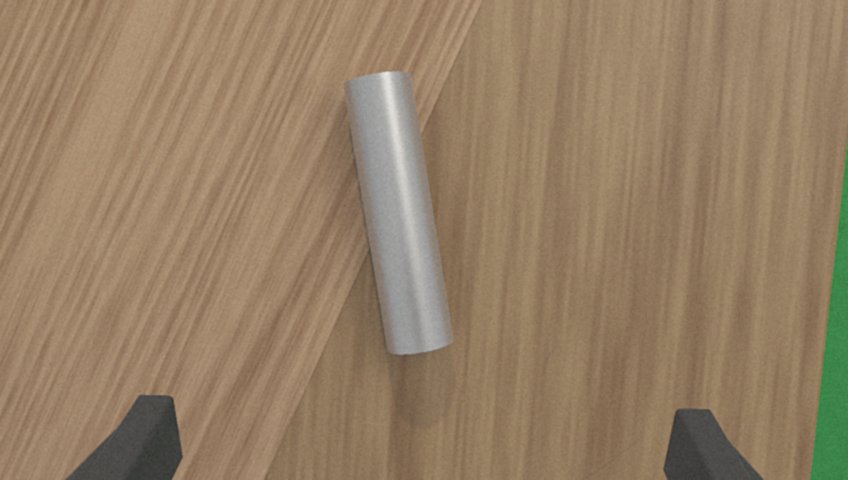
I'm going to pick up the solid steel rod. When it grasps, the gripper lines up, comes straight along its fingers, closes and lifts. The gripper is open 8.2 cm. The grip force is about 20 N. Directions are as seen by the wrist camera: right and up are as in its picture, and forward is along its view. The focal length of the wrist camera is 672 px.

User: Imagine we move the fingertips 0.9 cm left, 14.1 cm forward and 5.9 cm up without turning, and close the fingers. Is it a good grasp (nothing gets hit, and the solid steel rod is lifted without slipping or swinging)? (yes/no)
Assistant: yes

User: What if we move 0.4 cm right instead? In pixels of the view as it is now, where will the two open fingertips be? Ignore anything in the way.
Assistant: (202, 427) and (691, 439)

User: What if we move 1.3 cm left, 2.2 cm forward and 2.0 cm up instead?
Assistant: (156, 298) and (565, 308)

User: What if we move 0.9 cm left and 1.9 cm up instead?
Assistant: (126, 312) and (614, 324)

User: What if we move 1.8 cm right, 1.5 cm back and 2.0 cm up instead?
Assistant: (265, 321) and (829, 335)
